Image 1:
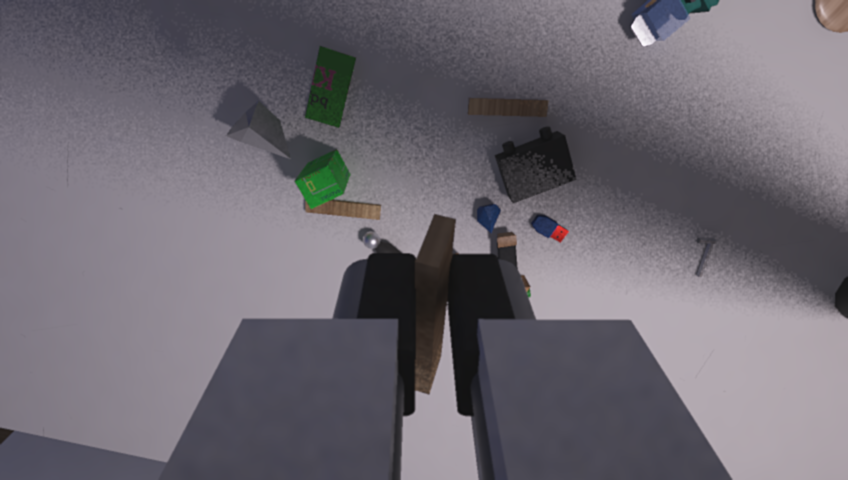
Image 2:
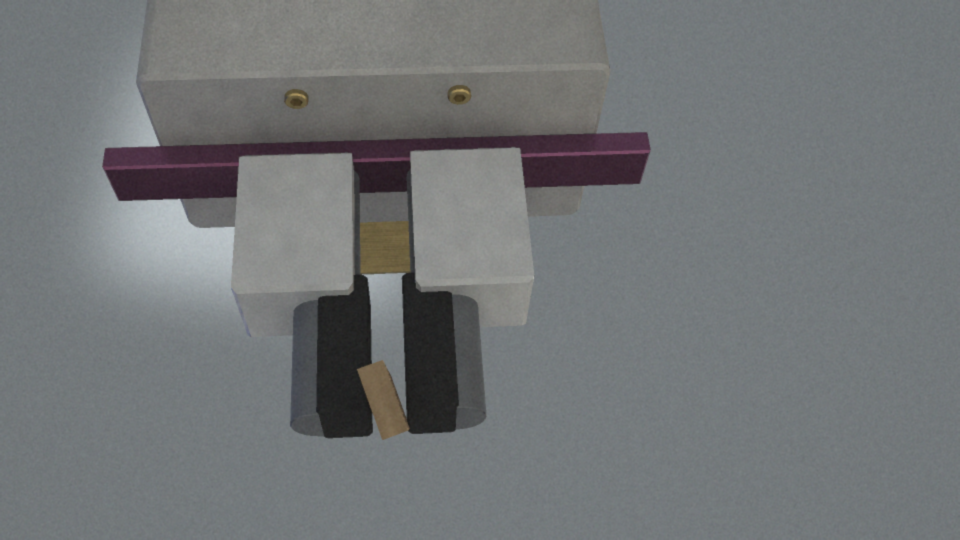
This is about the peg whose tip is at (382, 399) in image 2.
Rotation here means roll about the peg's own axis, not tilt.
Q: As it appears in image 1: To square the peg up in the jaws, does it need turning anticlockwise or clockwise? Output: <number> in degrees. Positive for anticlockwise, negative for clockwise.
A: +18

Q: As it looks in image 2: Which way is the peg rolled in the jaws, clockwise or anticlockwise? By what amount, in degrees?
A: 18 degrees anticlockwise
